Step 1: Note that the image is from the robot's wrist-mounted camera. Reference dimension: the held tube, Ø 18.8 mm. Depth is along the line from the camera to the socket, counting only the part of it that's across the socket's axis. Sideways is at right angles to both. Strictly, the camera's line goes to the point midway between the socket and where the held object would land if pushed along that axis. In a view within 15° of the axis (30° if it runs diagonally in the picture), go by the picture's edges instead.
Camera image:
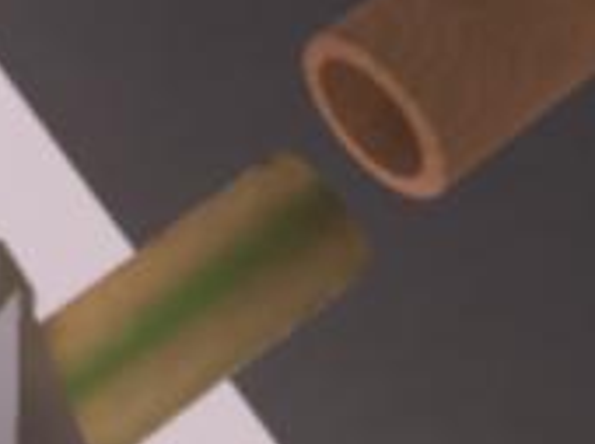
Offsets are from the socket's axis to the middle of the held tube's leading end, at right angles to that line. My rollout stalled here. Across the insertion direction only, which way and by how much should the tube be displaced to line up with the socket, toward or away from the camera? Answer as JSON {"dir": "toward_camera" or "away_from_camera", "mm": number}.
{"dir": "away_from_camera", "mm": 6.1}
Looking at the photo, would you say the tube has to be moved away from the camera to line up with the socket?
Yes
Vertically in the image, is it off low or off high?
Low
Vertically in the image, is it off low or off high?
Low
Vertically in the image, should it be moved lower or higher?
Higher
